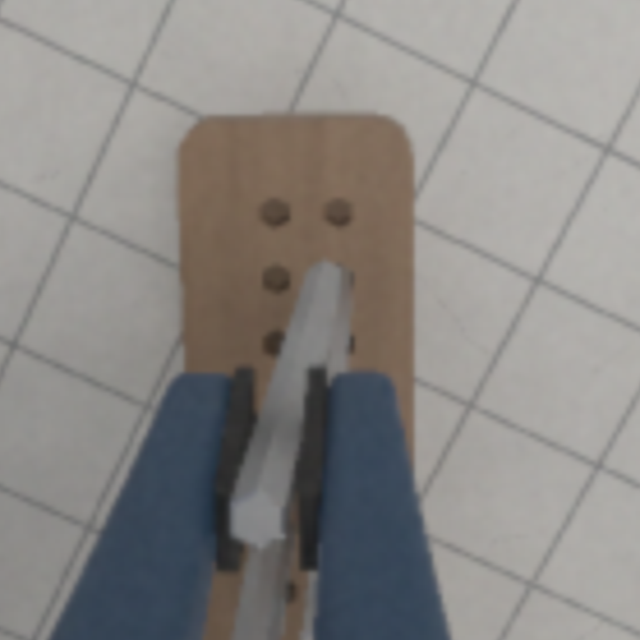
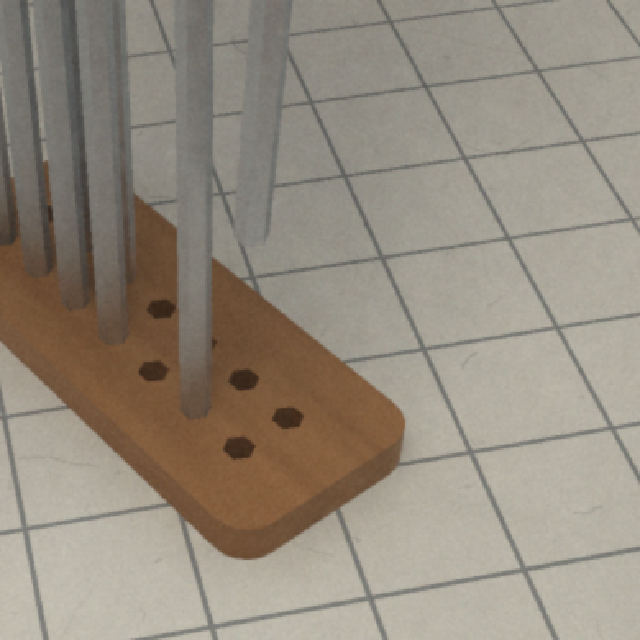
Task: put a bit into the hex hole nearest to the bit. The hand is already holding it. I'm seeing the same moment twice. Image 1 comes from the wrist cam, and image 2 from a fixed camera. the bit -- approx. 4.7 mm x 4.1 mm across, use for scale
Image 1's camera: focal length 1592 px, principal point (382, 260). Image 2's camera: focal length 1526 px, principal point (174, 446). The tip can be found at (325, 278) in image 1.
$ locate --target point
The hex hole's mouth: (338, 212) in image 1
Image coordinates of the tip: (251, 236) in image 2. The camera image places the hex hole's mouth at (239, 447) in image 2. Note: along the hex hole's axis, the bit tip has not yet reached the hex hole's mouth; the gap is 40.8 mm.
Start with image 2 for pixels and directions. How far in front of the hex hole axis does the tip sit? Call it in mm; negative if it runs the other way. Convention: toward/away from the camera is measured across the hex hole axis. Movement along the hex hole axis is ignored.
0.0
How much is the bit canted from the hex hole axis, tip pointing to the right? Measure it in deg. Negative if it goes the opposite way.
-2
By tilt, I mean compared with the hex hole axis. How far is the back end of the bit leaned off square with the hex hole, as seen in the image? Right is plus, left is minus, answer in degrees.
2°
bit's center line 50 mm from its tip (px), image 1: (293, 392)
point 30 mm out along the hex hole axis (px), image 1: (332, 261)
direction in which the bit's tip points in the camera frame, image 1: [0.02, -0.20, 0.98]
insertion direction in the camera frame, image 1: [0.00, -0.24, 0.97]
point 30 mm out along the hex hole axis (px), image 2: (243, 298)
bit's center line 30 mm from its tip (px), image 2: (268, 35)
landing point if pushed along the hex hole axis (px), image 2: (244, 448)
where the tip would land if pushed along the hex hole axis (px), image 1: (335, 209)
